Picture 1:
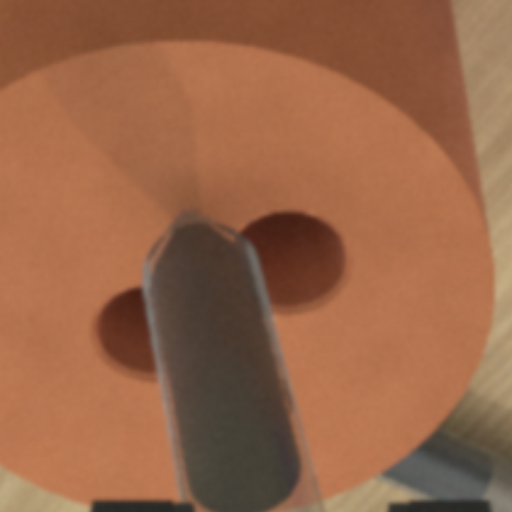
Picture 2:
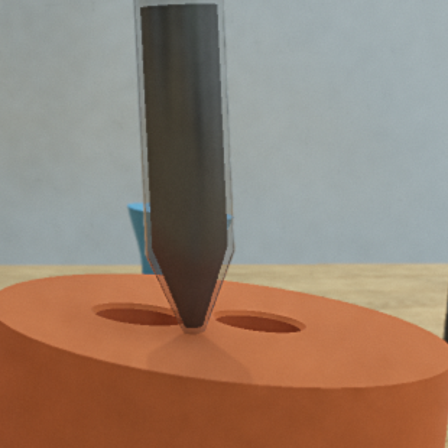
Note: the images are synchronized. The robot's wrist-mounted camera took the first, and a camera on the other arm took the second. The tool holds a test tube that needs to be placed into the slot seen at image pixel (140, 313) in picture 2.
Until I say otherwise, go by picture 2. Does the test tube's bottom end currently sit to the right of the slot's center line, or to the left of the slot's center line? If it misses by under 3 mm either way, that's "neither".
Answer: Right
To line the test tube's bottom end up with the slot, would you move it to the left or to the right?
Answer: Left
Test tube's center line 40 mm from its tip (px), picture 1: [236, 434]
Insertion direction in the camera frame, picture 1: [-0.02, -0.74, 0.67]
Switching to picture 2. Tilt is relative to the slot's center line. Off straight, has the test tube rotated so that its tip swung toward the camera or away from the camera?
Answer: Away from the camera
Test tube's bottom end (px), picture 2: [193, 331]
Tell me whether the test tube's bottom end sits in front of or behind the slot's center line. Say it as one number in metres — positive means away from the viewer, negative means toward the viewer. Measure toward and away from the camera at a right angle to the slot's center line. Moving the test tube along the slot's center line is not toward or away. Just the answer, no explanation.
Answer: -0.010
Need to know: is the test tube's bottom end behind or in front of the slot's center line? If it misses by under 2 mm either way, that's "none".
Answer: In front
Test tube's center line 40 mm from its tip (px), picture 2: [180, 48]
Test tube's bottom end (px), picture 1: [189, 221]
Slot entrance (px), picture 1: [287, 263]
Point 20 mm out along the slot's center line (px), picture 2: [155, 182]
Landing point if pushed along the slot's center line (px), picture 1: [189, 219]
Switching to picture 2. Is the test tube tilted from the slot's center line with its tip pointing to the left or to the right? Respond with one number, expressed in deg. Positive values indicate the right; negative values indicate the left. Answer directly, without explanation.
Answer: 9
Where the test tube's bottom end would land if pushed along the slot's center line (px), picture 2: [193, 334]
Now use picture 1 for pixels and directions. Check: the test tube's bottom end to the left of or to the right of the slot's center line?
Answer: Left
